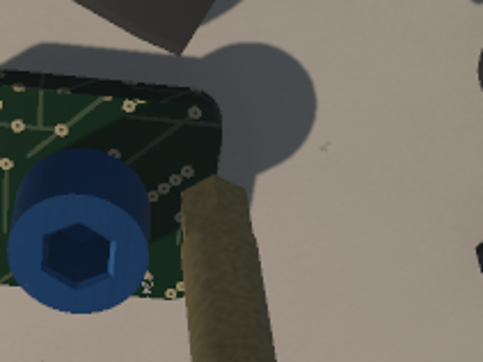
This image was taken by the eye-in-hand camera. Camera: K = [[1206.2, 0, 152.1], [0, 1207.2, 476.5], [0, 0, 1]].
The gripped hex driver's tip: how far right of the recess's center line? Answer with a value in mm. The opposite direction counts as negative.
18.4

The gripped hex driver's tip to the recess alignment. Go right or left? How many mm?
18.4 mm left

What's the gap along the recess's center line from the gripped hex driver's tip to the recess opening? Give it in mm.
8.2 mm

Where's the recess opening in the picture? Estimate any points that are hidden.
(78, 256)

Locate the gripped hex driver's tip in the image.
(213, 203)

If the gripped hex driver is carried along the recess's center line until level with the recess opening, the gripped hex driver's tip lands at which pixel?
(211, 171)

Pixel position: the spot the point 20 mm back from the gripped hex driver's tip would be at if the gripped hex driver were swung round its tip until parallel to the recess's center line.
(217, 292)

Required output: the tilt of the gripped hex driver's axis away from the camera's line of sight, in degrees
36

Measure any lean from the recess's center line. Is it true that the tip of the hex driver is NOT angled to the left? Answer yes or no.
no

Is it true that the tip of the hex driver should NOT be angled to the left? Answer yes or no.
yes

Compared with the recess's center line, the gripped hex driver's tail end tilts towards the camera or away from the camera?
Away

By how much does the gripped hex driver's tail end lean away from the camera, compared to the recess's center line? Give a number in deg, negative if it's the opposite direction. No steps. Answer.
4

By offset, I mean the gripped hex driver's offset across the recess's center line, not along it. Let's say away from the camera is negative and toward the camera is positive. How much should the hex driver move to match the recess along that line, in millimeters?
-14.6 mm

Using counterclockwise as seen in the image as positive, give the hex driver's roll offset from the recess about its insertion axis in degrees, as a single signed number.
8
